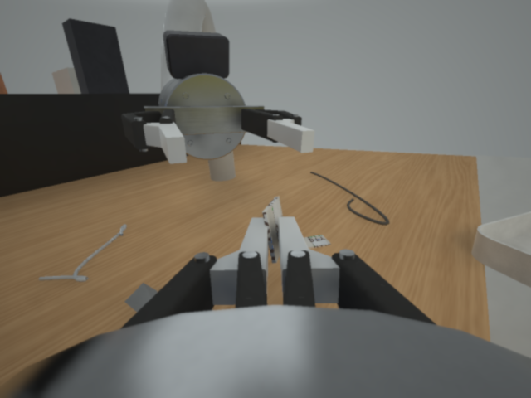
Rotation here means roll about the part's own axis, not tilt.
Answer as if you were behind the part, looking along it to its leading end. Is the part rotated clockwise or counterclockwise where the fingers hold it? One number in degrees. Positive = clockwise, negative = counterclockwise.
-9
